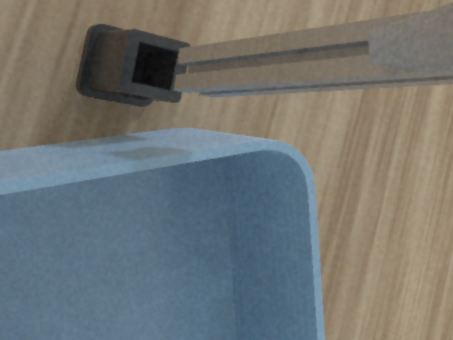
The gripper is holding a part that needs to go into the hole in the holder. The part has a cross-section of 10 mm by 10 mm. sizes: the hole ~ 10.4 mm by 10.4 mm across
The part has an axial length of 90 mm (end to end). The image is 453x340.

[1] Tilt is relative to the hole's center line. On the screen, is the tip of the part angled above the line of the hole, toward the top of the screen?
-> No
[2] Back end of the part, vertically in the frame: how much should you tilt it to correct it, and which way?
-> 3.8°, down
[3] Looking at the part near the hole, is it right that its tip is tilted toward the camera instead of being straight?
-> Yes
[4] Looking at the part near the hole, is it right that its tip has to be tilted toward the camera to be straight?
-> No
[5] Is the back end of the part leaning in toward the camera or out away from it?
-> away
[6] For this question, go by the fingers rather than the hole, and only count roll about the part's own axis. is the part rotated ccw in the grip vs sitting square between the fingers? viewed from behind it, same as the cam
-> no
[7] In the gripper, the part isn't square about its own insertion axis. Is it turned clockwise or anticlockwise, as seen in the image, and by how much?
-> clockwise, 13.1°
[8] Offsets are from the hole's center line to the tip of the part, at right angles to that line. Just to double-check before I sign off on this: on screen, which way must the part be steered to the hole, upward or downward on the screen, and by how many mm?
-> Upward, 1.4 mm
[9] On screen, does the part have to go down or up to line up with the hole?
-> Up
